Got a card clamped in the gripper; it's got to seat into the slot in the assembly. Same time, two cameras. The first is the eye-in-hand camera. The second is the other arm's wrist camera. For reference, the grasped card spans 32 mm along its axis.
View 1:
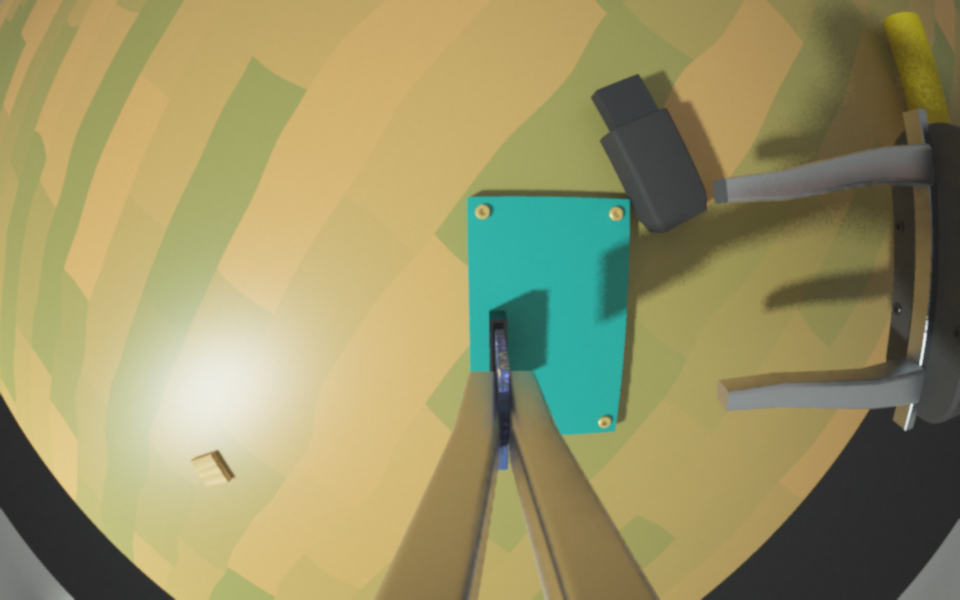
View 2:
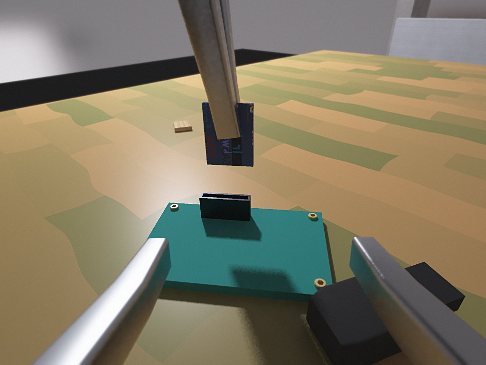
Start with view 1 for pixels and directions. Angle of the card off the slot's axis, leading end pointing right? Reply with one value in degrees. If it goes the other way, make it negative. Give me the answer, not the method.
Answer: 0

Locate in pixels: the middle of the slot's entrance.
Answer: [498, 359]

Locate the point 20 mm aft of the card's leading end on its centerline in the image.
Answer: [501, 399]

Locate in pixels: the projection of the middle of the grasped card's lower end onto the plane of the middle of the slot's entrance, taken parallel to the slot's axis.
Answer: [497, 349]

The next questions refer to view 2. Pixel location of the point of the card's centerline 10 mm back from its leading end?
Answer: [229, 147]

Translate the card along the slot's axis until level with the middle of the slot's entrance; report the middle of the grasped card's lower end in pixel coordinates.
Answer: [231, 196]

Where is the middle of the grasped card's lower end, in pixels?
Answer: [230, 164]

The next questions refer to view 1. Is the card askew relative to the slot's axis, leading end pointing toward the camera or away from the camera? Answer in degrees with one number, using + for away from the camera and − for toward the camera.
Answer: 0

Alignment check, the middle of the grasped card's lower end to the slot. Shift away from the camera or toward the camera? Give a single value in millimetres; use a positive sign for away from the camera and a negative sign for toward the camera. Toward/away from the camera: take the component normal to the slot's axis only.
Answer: 3.5

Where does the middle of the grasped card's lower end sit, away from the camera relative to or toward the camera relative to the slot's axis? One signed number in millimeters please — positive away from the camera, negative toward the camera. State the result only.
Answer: -3.5

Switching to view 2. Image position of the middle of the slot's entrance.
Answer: [225, 196]

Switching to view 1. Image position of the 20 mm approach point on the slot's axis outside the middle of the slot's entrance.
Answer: [500, 382]

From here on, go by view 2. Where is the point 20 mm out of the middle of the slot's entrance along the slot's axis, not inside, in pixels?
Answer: [223, 163]

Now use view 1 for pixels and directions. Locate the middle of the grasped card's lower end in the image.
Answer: [499, 370]
